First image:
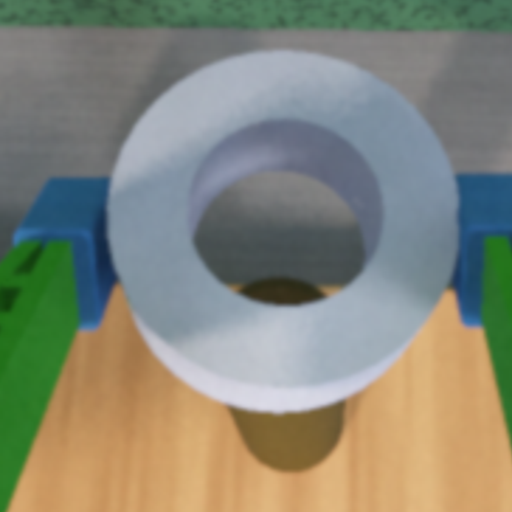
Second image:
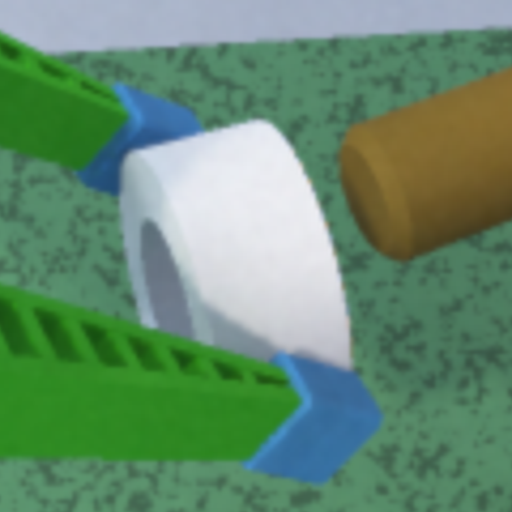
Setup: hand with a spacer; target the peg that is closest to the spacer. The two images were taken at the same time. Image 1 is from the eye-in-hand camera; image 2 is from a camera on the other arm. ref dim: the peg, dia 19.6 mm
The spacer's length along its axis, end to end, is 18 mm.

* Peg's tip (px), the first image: (277, 342)
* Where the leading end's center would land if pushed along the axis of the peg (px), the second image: (360, 240)
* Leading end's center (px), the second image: (295, 266)
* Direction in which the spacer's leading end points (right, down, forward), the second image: [0.93, -0.21, 0.30]
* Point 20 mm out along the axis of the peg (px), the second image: (230, 250)

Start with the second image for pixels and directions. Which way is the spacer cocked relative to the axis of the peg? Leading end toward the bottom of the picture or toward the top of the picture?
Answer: Down

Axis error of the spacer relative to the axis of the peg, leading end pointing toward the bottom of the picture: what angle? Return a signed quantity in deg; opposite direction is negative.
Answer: 5.4
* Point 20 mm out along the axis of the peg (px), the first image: (270, 302)
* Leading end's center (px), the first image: (278, 252)
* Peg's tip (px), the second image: (364, 199)
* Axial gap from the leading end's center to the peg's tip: 10.0 mm

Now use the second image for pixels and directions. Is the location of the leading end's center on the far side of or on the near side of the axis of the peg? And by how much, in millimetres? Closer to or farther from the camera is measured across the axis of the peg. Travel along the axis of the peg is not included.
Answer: 7.9 mm to the far side

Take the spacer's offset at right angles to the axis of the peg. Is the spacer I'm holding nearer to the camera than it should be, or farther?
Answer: It's farther than it should be.
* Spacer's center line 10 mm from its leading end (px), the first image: (282, 230)
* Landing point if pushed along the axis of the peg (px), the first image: (281, 275)

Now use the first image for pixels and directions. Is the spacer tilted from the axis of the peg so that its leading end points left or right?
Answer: Left
